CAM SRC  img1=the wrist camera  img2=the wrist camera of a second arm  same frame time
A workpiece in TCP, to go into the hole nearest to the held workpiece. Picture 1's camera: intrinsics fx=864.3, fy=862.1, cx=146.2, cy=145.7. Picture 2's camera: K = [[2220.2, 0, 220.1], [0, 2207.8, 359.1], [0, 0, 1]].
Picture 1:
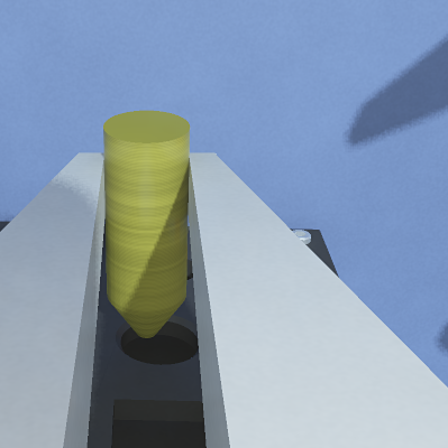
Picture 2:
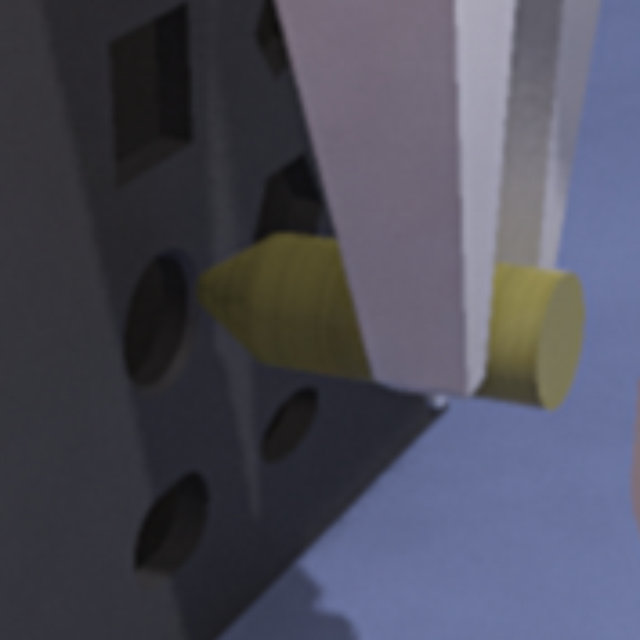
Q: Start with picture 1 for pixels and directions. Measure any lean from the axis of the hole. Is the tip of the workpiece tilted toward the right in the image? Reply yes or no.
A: yes
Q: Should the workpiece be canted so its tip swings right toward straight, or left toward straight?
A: Left
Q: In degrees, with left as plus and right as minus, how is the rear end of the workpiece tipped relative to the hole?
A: +2°
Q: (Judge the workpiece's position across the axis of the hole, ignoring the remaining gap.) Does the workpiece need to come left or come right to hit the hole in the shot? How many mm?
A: Right, 2.4 mm
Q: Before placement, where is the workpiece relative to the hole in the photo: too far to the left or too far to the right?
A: It's too far to the left.
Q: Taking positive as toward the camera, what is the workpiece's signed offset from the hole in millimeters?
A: +3.6 mm
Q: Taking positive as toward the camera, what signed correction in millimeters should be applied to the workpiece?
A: -3.6 mm
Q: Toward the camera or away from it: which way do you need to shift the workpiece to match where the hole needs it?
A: Away
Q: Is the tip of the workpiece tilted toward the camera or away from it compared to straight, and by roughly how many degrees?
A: Away from the camera, 2°
